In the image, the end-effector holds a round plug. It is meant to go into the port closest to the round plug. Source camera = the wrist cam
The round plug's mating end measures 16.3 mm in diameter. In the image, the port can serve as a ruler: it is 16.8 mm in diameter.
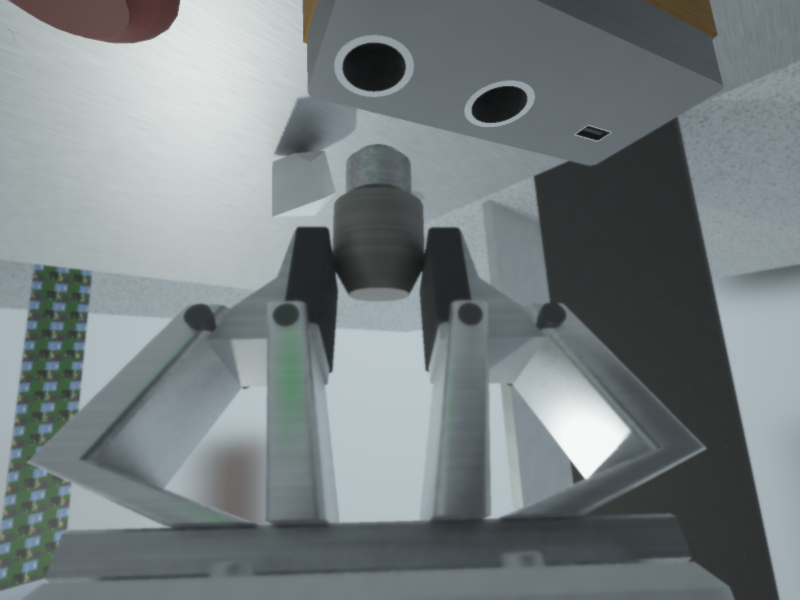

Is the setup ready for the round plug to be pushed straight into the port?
No. Swing the round plug's tail end 2 deg to the right, pivoting on its leading end. Then guide it straight in.
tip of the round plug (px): (378, 157)
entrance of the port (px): (374, 68)
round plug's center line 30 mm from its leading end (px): (378, 272)
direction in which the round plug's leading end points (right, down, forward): [-0.01, -0.98, 0.21]
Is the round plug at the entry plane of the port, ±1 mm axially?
no
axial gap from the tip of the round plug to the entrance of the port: 25.8 mm
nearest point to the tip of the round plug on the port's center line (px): (378, 157)
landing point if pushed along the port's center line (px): (374, 68)
